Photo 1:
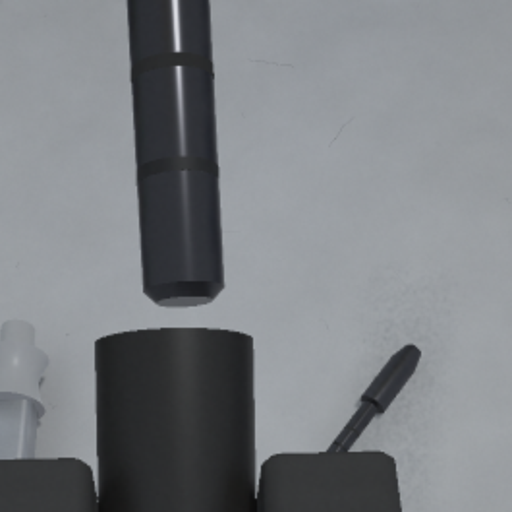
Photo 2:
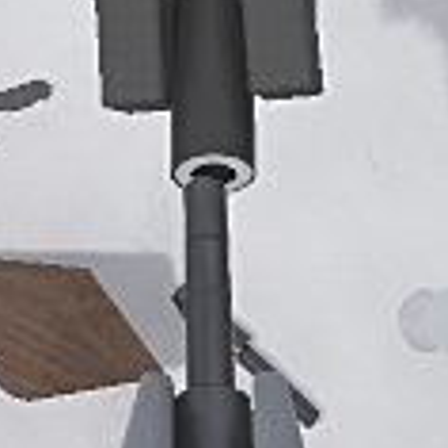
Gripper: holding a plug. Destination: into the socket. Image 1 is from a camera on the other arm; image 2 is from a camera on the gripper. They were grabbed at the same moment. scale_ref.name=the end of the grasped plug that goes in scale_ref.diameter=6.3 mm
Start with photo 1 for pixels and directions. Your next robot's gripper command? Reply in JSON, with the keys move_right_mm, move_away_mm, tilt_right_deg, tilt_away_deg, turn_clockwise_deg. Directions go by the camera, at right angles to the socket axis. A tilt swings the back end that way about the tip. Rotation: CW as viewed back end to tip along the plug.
{"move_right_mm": -0.9, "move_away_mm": 2.5, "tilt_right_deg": 2, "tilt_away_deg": 2, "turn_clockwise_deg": 0}
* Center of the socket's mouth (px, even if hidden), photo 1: [173, 342]
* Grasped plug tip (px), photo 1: [184, 302]
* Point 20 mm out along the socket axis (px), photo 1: [168, 89]
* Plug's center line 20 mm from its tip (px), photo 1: [170, 37]
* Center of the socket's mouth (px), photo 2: [213, 174]
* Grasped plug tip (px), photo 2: [204, 183]
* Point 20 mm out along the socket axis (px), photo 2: [214, 311]
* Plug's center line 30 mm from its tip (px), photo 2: [211, 401]
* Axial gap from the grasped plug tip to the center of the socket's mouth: 2.7 mm
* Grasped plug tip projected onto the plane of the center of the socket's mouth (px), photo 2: [204, 166]
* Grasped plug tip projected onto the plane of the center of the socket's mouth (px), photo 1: [185, 336]

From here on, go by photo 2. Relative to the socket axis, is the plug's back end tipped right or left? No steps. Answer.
Right
